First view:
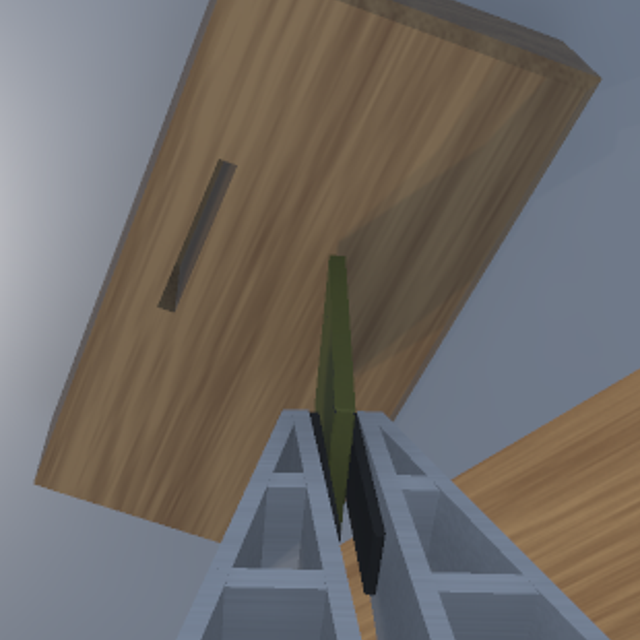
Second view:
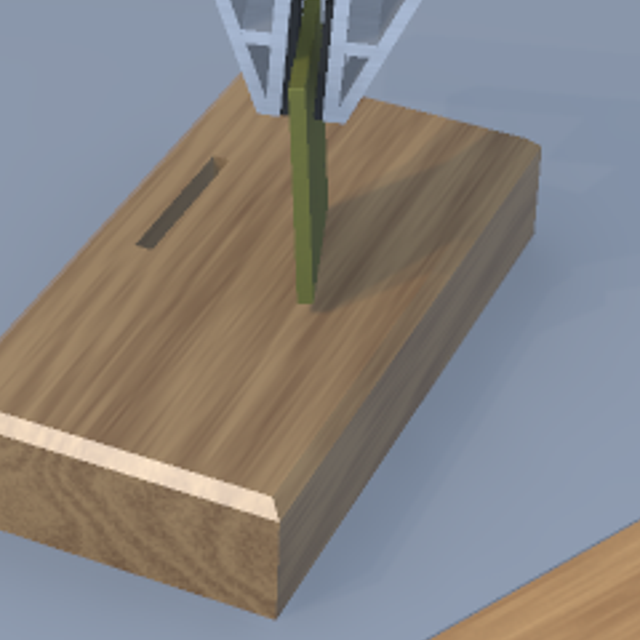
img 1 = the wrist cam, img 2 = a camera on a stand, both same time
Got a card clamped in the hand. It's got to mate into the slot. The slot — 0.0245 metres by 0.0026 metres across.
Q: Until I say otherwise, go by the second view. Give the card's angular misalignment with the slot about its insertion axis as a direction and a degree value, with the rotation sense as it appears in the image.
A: anticlockwise 19 deg
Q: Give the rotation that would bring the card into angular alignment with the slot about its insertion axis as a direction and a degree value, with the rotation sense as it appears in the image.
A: clockwise 19 deg
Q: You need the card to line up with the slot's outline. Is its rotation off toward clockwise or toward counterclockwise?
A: It's off toward counterclockwise.
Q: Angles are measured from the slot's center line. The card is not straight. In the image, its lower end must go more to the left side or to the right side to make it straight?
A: left
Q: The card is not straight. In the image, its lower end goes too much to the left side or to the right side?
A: right
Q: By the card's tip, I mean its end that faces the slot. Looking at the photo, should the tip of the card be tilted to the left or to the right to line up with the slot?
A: To the left.
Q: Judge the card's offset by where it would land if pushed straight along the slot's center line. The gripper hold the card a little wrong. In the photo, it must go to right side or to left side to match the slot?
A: Left side
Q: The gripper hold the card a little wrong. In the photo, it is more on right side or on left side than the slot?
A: Right side
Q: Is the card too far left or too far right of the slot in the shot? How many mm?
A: Right, 18 mm
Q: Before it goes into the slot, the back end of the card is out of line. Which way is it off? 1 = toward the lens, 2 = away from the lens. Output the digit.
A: 2
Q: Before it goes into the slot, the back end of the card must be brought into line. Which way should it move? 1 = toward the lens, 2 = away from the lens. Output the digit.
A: 1
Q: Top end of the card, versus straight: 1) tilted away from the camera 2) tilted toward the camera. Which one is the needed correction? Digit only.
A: 2
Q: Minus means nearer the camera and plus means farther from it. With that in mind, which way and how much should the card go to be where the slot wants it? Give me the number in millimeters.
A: +14 mm
